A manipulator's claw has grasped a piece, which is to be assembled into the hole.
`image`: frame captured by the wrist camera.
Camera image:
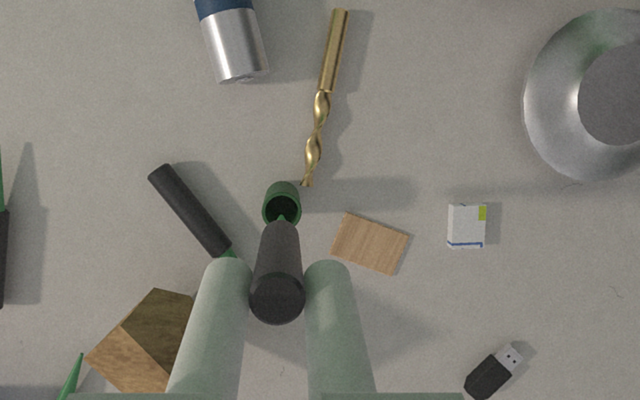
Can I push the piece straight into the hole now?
Yes. It's lined up and straight, so push it straight in.
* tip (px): [281, 216]
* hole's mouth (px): [281, 211]
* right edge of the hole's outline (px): [298, 211]
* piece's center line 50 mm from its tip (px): [279, 251]
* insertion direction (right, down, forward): [-0.07, -0.19, 0.98]
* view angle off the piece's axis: 13°
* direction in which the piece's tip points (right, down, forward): [-0.07, -0.19, 0.98]
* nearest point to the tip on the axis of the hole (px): [281, 216]
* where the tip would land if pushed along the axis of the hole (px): [281, 211]
